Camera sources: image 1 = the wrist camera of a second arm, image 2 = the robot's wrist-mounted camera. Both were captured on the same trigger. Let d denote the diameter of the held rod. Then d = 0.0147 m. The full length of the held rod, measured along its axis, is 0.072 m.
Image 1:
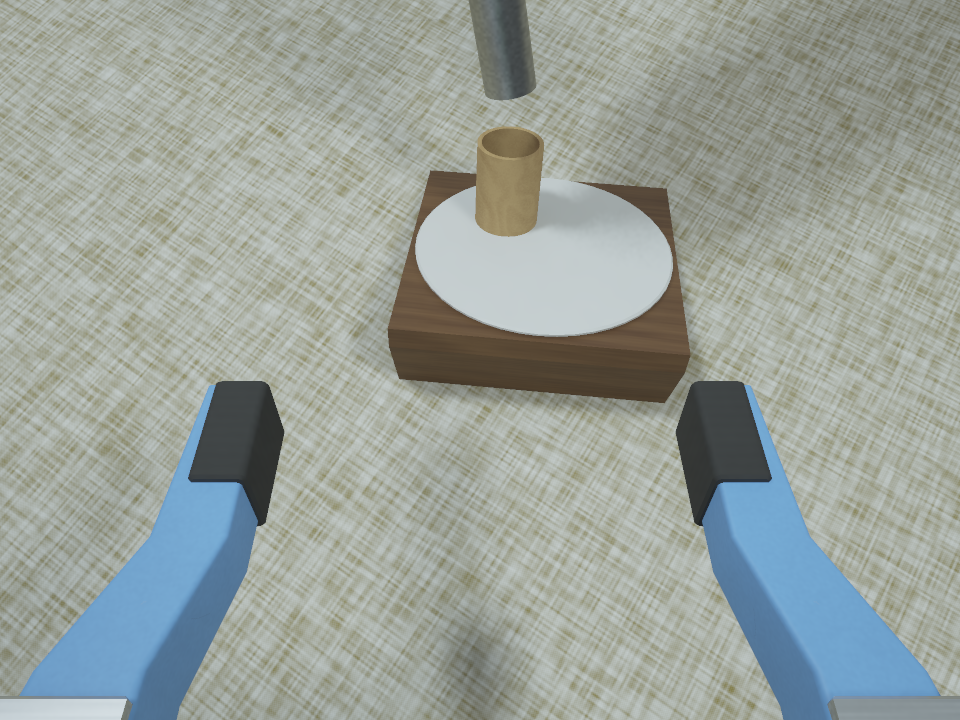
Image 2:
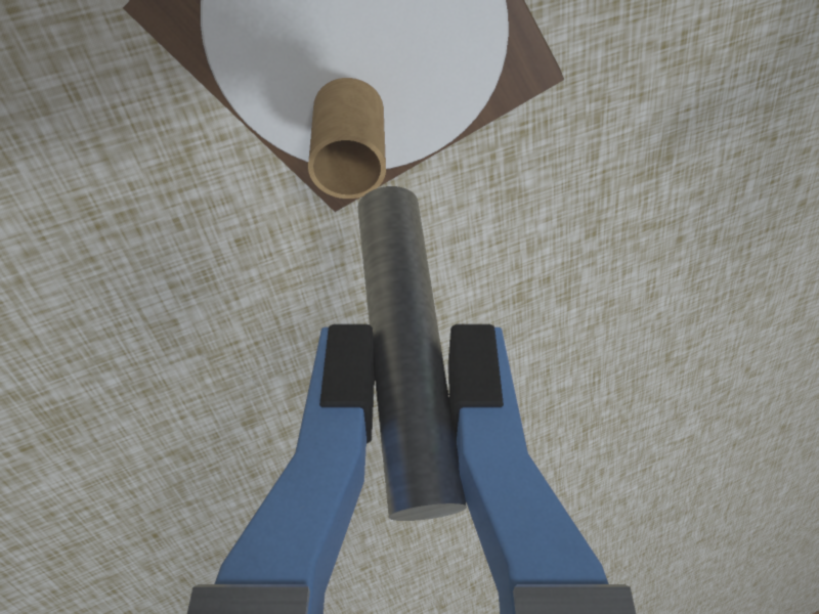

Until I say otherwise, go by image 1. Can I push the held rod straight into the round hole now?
No. Swing the held rod's tail end 12° right and 4° closer to the camera, pivoting on its leading end. Shift the held rod 12 mm farther from the camera. Then push it straight in.
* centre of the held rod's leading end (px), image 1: (510, 89)
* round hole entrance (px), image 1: (510, 142)
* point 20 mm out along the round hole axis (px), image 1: (514, 81)
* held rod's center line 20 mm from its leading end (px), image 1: (499, 15)
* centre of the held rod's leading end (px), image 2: (388, 205)
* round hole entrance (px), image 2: (347, 168)
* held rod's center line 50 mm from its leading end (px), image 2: (413, 403)
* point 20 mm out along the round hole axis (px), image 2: (346, 218)
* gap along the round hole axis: 23 mm
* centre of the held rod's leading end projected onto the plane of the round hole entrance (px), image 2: (385, 147)
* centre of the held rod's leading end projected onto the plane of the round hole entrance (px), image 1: (506, 163)
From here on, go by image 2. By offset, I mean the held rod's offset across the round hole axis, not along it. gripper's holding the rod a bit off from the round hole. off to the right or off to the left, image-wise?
to the right
